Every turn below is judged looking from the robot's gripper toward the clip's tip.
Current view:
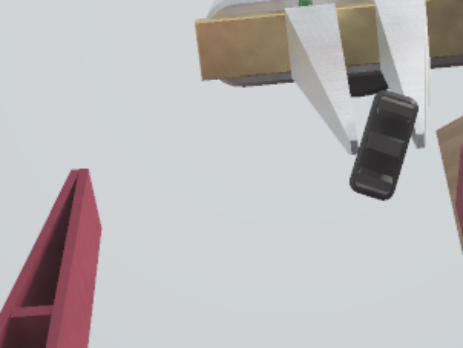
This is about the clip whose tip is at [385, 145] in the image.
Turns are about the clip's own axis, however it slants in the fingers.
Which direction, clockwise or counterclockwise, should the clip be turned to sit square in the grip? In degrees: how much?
Clockwise, 22.7 degrees
